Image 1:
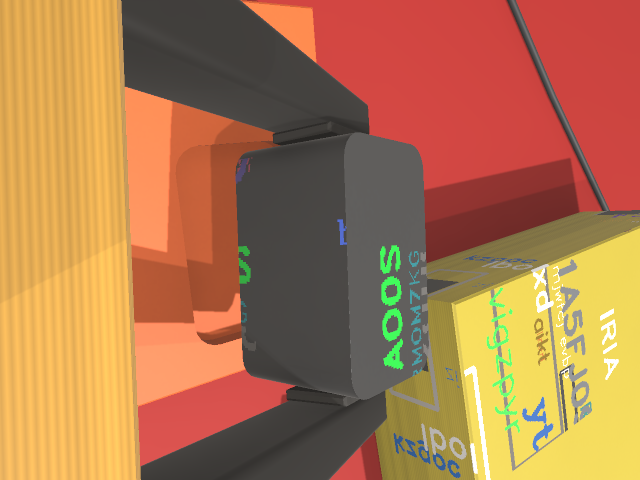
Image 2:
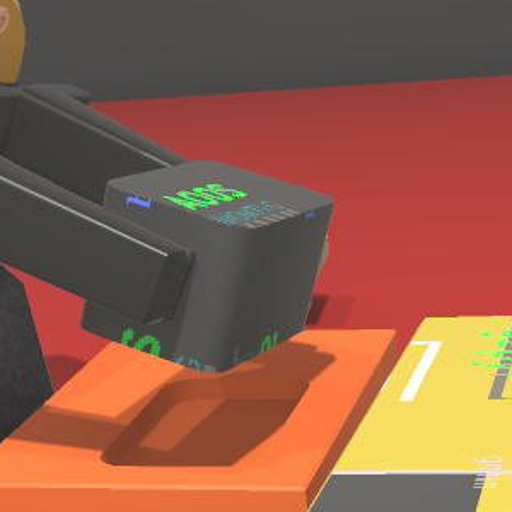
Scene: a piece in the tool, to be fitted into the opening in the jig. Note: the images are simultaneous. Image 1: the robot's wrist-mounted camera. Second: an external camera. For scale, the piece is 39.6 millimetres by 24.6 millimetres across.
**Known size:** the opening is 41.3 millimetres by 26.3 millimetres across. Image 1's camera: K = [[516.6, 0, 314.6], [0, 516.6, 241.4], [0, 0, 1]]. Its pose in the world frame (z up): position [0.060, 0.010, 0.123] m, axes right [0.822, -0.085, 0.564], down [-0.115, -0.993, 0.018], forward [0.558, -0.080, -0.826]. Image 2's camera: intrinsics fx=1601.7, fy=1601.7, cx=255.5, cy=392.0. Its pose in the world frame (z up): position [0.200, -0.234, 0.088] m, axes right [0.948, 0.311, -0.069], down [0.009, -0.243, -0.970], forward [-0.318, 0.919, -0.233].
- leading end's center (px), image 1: x=287, y=261
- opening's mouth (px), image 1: x=244, y=241
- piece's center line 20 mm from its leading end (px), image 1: x=379, y=262
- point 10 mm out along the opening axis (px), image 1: x=268, y=247
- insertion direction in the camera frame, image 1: [-0.57, -0.11, 0.81]
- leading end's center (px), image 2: x=196, y=326
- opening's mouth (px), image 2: x=209, y=419
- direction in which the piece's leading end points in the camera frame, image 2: [-0.22, 0.92, 0.32]
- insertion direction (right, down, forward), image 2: [0.09, 0.94, 0.32]
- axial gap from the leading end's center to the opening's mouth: 16 mm
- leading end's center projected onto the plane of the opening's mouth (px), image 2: x=207, y=423
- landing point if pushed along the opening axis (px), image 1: x=246, y=250
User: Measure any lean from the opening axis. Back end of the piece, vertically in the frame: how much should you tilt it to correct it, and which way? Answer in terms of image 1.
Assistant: 10°, down
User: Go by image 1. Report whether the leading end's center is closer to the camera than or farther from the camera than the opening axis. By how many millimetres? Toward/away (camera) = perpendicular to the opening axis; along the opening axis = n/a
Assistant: farther, 1 mm
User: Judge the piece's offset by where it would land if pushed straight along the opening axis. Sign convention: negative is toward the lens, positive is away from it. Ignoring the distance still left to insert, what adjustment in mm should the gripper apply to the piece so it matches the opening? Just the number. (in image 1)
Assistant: -1
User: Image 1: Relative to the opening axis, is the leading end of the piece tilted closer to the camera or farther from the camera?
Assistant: closer
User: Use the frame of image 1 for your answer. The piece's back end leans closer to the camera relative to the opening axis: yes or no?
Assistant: no
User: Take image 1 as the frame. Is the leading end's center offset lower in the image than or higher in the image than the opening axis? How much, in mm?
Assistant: lower, 2 mm
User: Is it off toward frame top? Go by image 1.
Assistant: No
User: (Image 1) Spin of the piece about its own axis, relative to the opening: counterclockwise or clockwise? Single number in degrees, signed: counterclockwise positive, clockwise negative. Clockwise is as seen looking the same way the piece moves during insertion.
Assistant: -9
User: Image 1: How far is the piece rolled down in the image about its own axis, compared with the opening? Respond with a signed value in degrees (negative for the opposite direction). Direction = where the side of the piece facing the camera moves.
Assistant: -9
